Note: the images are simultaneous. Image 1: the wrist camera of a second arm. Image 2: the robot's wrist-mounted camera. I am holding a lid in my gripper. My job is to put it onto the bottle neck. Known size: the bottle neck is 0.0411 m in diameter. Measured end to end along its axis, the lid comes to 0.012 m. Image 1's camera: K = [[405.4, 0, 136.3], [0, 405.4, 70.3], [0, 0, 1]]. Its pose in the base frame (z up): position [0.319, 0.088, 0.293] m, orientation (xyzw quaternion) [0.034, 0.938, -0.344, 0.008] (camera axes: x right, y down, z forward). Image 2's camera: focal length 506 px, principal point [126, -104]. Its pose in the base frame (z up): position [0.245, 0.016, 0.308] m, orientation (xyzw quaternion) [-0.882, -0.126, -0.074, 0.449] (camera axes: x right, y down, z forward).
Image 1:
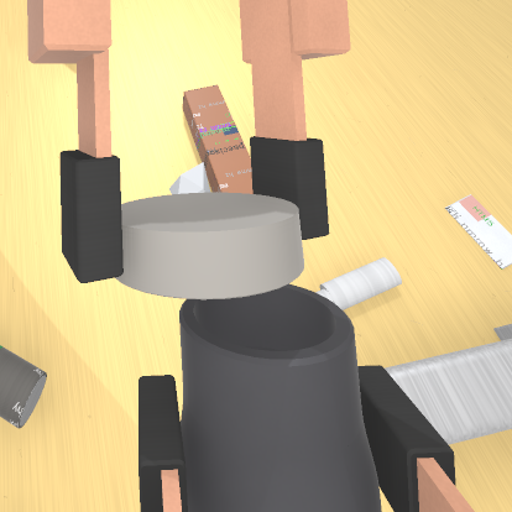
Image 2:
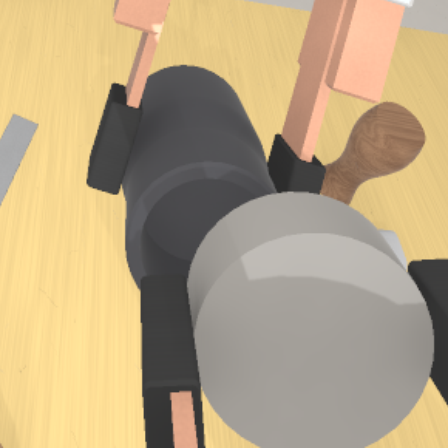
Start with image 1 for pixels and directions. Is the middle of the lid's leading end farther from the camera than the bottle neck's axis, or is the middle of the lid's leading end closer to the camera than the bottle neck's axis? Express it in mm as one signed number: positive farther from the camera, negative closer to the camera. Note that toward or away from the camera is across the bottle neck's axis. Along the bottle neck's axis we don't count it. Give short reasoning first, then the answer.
Image 1: leading end at [203, 260], bottle neck at [261, 311]
Image 2: leading end at [293, 293], bottle neck at [209, 246]
Let g be the gap along the axis, d the offset away from image 1's camera, and s the offset to the right in image 1
s ≈ -13.1 mm
In image 1 it looks 9.8 mm out along the axis: 0.91 g + 0.42 d + 0.02 s = 9.8
In image 2 it looks 15.4 mm across the axis (right is positive): -0.65 d - 0.76 s = 15.4
Solving: g = 14.9 mm, d = -8.4 mm
Answer: -8.4
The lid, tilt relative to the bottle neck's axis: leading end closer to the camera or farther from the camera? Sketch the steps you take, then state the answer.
If it were straight, the lid would be seen about 71° from end-on
It's seen about 73° from end-on
Its tail end leans 73 - 71 = 2° farther from the camera, so its leading end points closer to the camera
Answer: closer
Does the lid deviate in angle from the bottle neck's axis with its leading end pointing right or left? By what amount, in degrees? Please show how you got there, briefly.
Leading end at [203, 260]
10 mm back along its center line: [199, 217]
If it were straight, that would be at [200, 217]
The difference has a component of 0.9 px left
At about 4.15 px/mm, that's 0.9 / 4.15 = 0.2 mm
Its tail end leans asin(0.2 / 10) = 1° that way, so its leading end points right
Answer: 1° right
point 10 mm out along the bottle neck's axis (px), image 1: [258, 269]
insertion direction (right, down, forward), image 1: [0.04, 0.99, -0.10]
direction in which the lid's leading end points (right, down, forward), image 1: [0.06, 0.99, -0.14]
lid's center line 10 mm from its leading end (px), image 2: [309, 336]
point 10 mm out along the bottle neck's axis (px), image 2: [216, 278]
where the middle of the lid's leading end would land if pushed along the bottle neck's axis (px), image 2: [273, 243]
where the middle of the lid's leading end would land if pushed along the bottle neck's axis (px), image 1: [207, 325]
